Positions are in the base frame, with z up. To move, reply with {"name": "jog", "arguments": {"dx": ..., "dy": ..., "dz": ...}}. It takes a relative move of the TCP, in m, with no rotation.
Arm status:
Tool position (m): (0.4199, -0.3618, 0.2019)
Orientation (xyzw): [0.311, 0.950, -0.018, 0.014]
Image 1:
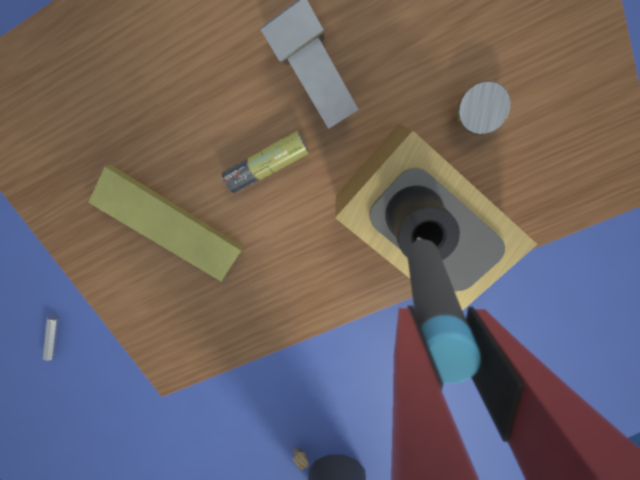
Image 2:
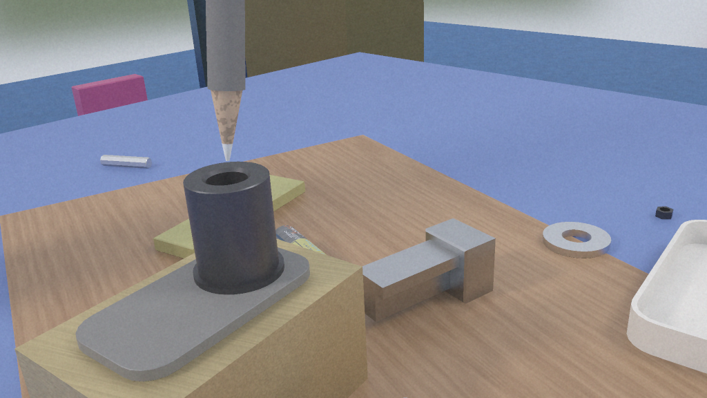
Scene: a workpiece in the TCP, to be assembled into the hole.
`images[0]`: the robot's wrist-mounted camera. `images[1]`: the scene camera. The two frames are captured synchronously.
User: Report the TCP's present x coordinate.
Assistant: 0.4199
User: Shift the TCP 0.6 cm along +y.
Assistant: {"name": "jog", "arguments": {"dx": 0.0000, "dy": 0.0060, "dz": 0.0000}}
